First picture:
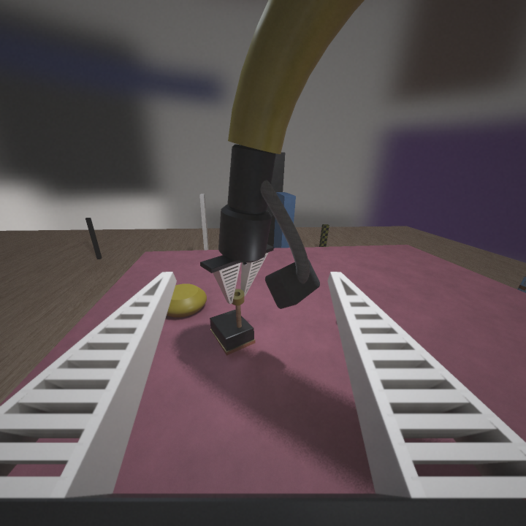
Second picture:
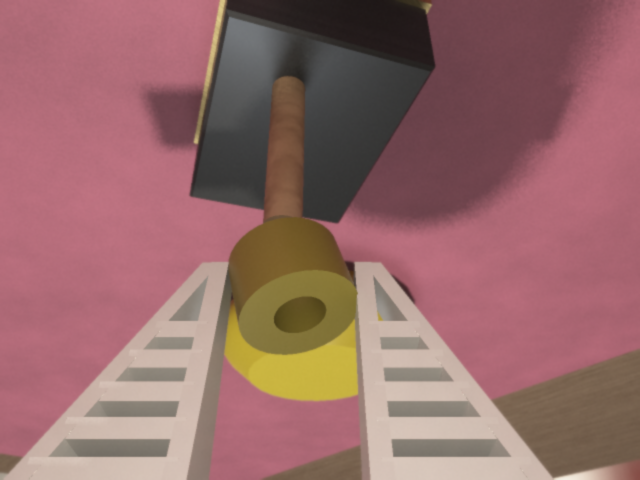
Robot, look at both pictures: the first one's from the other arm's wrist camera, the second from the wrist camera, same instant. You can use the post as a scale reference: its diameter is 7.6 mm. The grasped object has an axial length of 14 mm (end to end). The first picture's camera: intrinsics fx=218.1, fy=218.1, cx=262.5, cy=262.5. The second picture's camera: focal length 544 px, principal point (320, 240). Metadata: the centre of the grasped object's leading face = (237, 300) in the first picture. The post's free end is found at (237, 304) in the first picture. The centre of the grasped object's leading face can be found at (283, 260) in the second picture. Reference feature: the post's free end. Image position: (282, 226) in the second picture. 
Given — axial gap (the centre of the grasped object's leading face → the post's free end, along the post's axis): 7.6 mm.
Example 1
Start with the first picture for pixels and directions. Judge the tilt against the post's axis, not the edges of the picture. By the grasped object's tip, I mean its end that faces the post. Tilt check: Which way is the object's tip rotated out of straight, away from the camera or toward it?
The tip is rotated 21° away from the camera.
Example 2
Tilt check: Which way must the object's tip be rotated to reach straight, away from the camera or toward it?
The tip must be rotated 21° toward the camera.
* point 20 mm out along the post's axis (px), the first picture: (237, 292)
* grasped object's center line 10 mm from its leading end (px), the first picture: (237, 295)
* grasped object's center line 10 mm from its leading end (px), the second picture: (295, 299)
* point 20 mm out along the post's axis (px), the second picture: (278, 322)
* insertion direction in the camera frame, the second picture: [0.00, -0.84, 0.54]
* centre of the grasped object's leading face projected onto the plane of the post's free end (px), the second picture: (285, 225)
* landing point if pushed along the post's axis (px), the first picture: (237, 304)
